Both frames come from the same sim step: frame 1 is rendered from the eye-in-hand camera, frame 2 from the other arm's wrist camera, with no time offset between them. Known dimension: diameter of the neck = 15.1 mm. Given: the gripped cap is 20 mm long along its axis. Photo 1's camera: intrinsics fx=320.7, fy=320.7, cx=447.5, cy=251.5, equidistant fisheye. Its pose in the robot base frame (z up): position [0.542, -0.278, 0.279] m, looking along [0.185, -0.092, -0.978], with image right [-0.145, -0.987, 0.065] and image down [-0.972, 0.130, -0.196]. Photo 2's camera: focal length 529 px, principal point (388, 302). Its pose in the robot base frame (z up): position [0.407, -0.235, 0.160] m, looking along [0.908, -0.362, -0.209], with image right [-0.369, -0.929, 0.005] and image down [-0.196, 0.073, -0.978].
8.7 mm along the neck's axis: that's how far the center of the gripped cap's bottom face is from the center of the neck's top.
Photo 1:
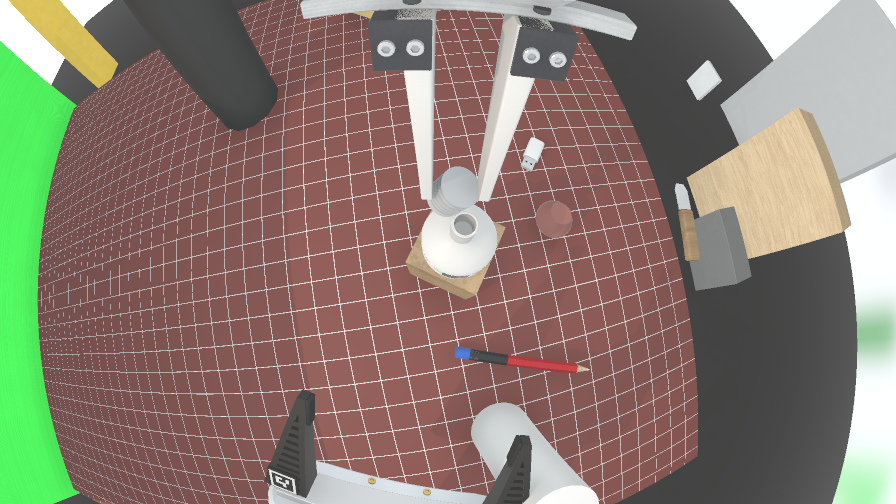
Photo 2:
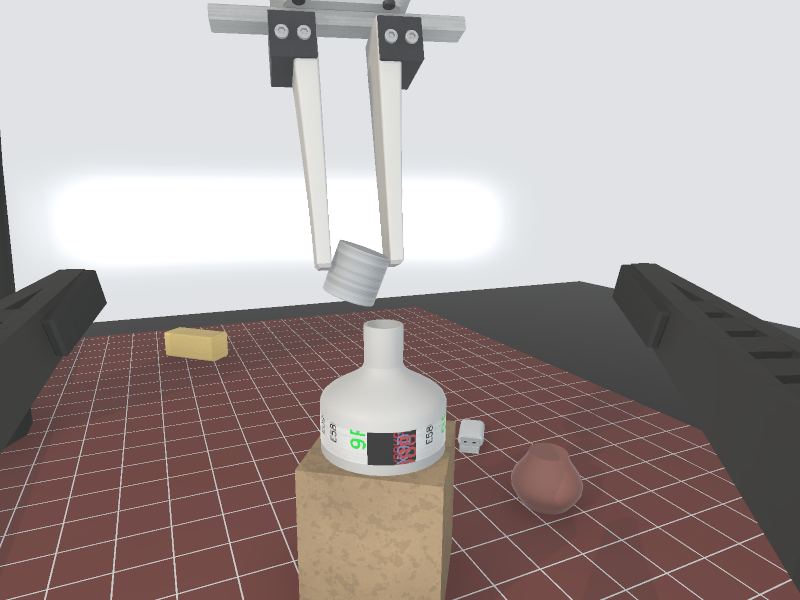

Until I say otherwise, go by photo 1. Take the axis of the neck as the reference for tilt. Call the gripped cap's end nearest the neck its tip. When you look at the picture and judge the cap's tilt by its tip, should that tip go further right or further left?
The tip should go further right.

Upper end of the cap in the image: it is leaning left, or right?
right

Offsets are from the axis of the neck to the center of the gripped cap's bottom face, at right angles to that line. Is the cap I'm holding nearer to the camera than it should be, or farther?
It's farther than it should be.

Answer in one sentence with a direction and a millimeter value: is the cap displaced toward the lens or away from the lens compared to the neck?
It is displaced 8.4 mm away from the lens.

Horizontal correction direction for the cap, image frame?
right

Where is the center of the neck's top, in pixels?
(465, 224)

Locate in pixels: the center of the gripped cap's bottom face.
(444, 198)

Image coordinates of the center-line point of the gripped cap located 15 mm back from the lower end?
(457, 189)

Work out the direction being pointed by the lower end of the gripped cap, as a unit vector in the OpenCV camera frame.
[-0.41, 0.13, 0.90]

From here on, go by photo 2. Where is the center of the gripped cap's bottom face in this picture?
(347, 296)

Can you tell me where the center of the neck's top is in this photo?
(383, 323)

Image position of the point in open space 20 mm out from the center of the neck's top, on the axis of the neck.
(383, 271)

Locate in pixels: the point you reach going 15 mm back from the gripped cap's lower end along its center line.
(361, 260)

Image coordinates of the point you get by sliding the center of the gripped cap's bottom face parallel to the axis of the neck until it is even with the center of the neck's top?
(348, 318)

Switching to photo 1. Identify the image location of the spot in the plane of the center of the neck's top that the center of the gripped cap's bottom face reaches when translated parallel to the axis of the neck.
(444, 203)

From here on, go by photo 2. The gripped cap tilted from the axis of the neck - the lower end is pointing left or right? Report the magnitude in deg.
Left, 20.5°

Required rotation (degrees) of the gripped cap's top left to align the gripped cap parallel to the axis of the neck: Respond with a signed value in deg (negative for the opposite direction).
20.5
